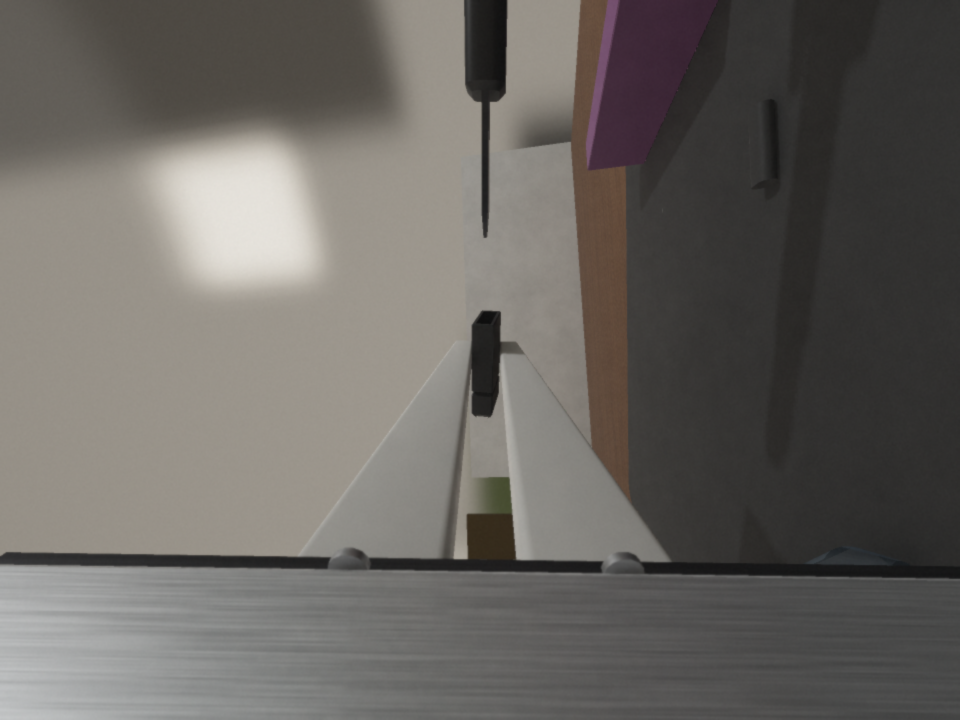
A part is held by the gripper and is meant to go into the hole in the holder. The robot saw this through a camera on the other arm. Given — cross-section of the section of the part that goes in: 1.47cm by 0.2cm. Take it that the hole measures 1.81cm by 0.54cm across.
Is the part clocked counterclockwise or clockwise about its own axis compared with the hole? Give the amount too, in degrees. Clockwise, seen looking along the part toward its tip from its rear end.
Counterclockwise, 7 degrees

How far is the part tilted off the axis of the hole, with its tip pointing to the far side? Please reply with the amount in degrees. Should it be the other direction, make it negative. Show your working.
Tip at (485, 237)
50 mm back along its center line: (486, 66)
If it were straight, that would be at (487, 64)
The difference has a component of 1.7 px to the far side
At about 1.03 px/mm, that's 1.7 / 1.03 = 1.7 mm
Its rear end leans asin(1.7 / 50) = 2° that way, so its tip points to the near side
So: -2

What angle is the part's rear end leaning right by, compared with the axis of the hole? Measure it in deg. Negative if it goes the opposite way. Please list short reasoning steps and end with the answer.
Tip at (485, 237)
50 mm back along its center line: (486, 66)
If it were straight, that would be at (487, 64)
The difference has a component of 1.4 px left
At about 3.32 px/mm, that's 1.4 / 3.32 = 0.4 mm
Its rear end leans asin(0.4 / 50) = 0° that way
So: 0

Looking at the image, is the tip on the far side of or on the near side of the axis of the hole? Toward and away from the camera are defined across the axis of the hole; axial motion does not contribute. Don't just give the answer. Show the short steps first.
Tip at (485, 237), hole at (487, 317)
Gap along the axis ≈ 29.2 mm
Pushed straight in, it lands at (484, 319)
Its miss has a component of 2.3 px to the near side
Scale that way ≈ 0.73 px/mm
Offset = 2.3 / 0.73 = 3.2 mm
So: Near side

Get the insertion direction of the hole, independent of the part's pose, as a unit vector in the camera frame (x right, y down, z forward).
[-0.01, 0.94, 0.35]

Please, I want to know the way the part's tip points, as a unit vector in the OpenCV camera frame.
[0.00, 0.95, 0.32]

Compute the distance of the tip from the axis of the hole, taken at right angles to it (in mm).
3.4 mm
